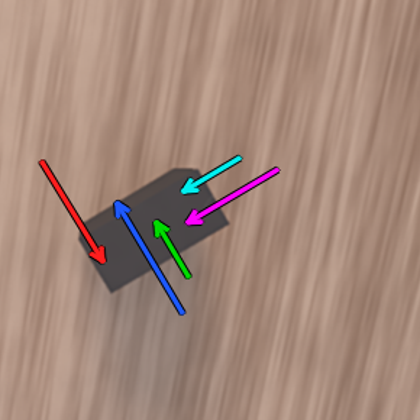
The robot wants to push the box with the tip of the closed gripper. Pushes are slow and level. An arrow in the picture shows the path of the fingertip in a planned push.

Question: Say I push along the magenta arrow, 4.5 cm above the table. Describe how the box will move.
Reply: It slides, and turns clockwise by about 15° (seen from above).
